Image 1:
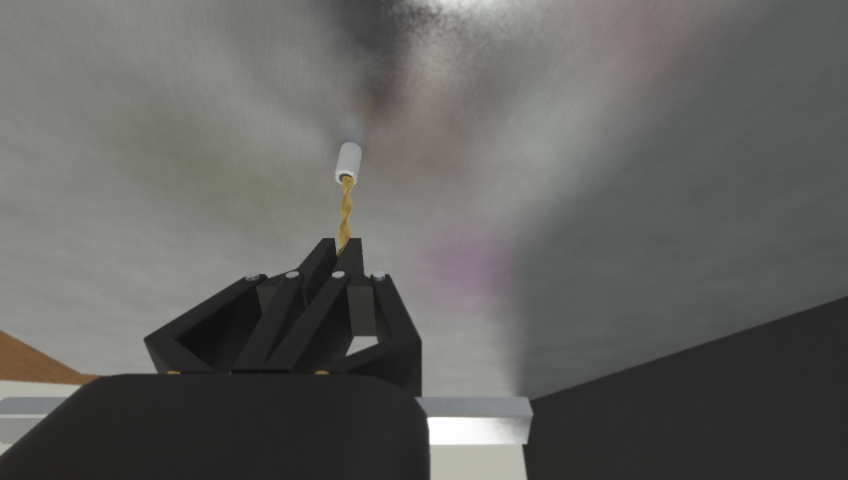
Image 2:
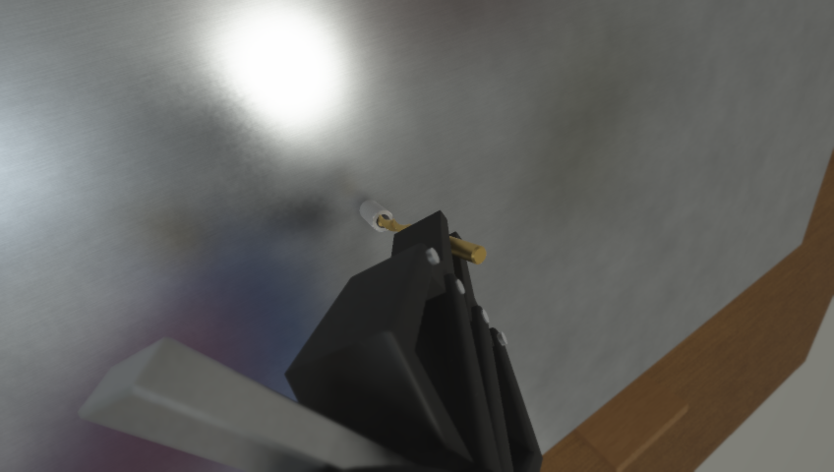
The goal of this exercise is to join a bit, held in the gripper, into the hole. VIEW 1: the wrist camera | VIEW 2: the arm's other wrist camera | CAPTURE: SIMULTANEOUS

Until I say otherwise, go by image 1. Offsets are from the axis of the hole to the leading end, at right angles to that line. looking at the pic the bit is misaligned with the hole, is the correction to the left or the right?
to the left
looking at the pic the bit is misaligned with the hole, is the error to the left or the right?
to the right
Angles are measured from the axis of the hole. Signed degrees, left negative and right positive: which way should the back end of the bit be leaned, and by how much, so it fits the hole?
-5°
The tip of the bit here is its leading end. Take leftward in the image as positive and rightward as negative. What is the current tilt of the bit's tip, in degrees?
5°
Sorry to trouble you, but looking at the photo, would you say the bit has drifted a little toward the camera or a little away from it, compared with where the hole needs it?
toward
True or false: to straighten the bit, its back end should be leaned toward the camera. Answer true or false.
true
